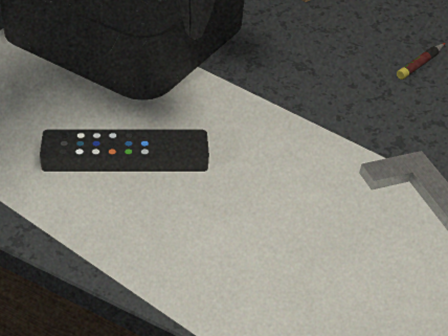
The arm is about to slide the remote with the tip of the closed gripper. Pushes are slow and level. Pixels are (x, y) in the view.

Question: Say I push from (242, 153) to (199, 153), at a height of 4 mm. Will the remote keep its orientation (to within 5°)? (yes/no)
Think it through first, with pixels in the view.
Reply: In the view, it goes mostly left.
The center of mass is at (124, 150).
The push's line passes through the center of mass.
Pushing left, through the center of mass, slides it with almost no turn.
Answer: yes
